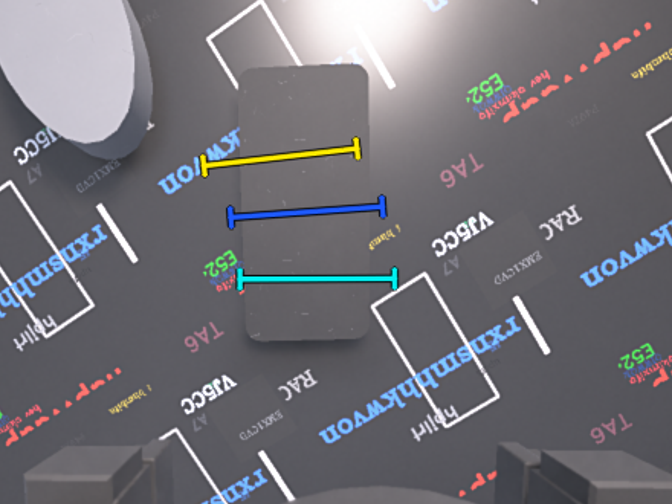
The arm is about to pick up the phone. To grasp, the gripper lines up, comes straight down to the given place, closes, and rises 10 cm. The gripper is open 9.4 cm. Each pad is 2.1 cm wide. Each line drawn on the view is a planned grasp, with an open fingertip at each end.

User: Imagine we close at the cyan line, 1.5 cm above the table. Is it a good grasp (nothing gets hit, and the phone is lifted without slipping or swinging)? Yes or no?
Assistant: No
